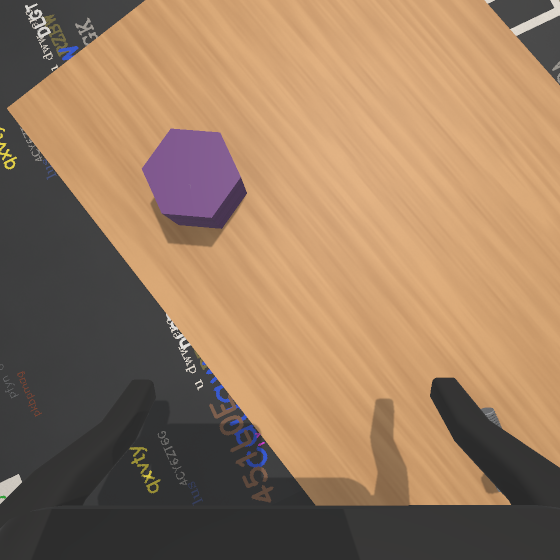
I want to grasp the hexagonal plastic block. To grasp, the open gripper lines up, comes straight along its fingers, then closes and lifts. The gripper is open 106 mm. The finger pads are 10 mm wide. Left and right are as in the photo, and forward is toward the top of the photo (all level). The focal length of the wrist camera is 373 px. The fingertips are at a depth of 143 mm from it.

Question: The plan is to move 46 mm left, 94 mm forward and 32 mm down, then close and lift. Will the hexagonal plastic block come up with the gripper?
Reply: Yes.
